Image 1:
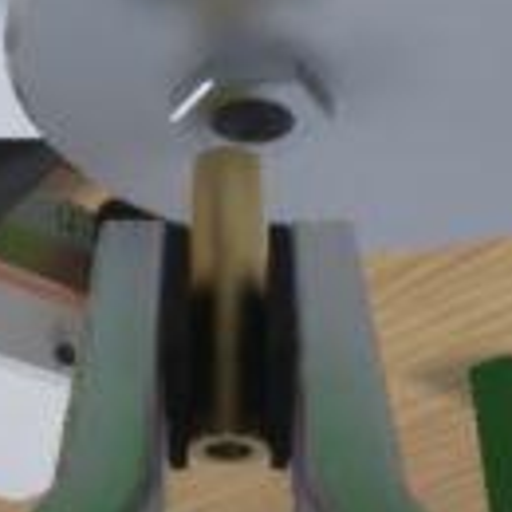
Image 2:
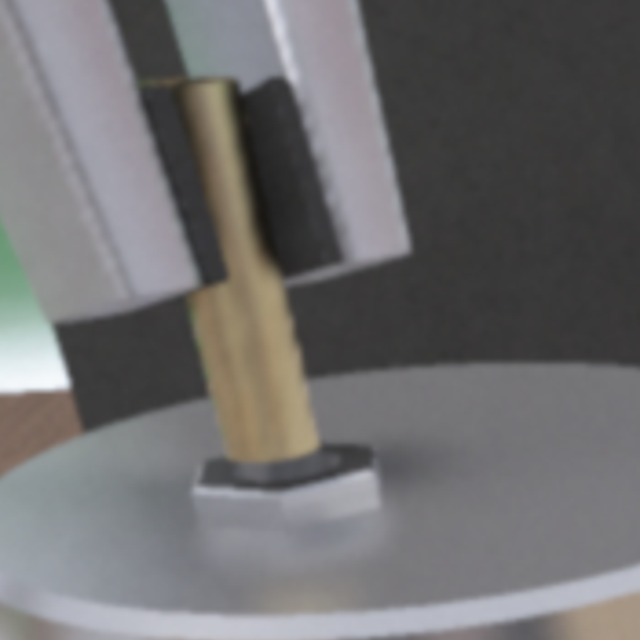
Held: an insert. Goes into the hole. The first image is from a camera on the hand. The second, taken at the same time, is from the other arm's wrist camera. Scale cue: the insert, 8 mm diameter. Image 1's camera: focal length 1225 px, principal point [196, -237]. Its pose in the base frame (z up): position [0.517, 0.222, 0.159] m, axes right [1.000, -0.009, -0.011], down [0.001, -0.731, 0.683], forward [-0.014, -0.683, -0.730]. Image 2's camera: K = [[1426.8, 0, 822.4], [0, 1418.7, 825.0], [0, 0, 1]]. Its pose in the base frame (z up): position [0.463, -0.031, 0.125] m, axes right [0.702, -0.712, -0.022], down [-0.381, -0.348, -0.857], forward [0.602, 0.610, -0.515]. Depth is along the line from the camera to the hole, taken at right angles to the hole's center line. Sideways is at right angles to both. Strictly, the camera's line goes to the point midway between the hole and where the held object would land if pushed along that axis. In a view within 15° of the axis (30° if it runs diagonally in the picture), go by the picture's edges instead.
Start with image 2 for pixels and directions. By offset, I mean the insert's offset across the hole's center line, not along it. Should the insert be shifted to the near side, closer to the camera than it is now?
No
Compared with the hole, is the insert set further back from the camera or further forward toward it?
Further forward
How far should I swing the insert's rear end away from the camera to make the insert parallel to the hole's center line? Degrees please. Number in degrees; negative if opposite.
-1
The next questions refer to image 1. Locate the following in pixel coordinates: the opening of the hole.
[251, 121]
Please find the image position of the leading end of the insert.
[227, 164]
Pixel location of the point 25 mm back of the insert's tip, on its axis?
[228, 397]
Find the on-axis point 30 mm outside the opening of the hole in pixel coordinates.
[258, 406]
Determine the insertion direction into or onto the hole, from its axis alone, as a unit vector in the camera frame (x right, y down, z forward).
[0.01, -0.68, 0.73]
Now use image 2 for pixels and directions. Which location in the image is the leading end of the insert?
[273, 449]
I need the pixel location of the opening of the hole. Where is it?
[285, 465]
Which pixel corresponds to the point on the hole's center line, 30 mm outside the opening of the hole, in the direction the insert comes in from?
[207, 112]
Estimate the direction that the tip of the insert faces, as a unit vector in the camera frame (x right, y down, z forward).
[0.04, 0.86, 0.51]
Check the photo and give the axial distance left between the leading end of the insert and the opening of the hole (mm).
3 mm
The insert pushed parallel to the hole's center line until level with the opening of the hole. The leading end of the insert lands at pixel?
[280, 481]
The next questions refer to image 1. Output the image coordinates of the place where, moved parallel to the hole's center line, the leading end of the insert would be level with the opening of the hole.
[227, 141]
